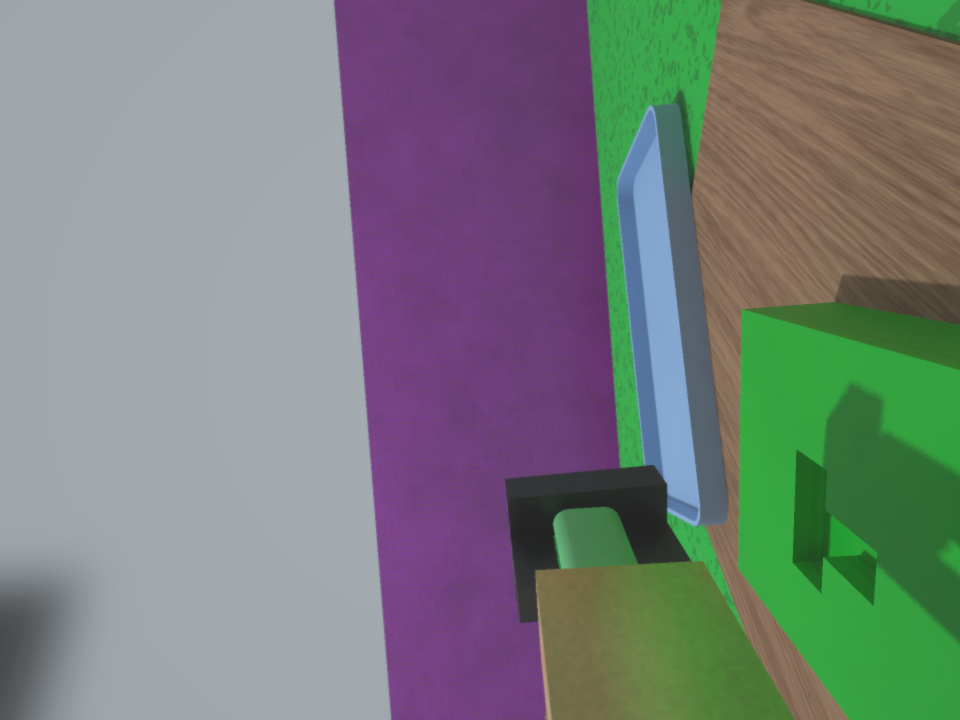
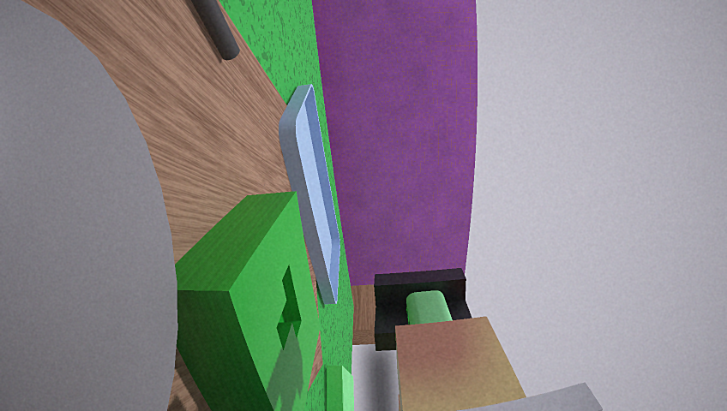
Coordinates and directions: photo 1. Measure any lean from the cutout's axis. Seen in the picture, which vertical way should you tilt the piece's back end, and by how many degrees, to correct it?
Up, 2°

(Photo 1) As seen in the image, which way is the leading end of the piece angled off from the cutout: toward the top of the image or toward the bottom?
top

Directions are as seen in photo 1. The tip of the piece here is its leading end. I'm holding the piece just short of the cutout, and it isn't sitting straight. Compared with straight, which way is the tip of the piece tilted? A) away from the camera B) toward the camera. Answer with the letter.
A

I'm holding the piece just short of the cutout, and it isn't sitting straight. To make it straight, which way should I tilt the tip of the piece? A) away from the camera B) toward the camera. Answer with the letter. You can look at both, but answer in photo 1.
B

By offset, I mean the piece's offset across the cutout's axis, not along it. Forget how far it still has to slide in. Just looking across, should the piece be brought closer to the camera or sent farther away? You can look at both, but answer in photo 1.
farther away

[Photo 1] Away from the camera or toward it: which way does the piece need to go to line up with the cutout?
away

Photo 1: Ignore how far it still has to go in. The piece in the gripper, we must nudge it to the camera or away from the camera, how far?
Away from the camera, 4.2 mm.
